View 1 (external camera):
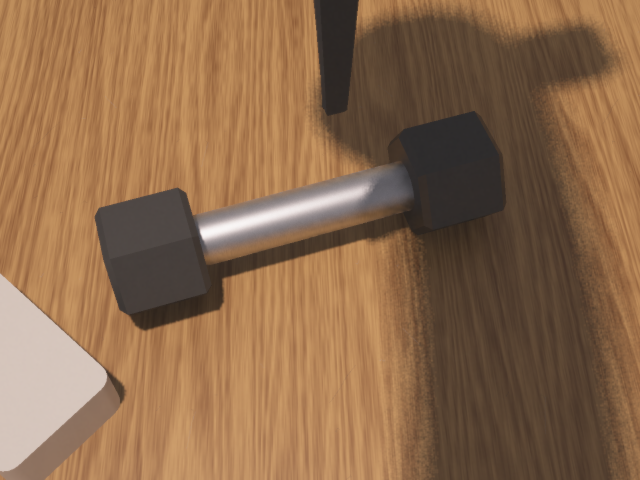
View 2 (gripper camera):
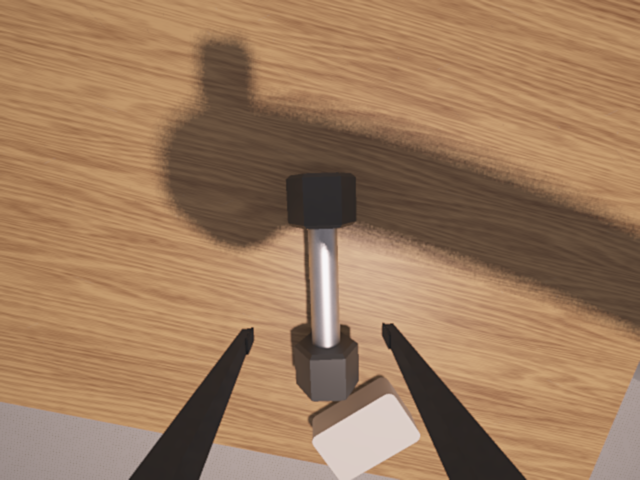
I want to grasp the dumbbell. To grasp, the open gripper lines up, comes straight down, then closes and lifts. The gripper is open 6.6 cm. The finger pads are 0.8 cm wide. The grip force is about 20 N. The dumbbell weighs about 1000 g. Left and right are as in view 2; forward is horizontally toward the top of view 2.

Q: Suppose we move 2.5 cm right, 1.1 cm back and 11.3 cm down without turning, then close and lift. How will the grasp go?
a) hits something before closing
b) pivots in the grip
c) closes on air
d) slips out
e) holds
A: e

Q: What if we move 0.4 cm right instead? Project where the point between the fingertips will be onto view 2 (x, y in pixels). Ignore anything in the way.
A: (326, 331)

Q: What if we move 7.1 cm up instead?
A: (321, 439)

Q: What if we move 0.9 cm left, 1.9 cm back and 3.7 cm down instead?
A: (302, 333)

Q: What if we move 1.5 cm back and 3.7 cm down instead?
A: (317, 328)
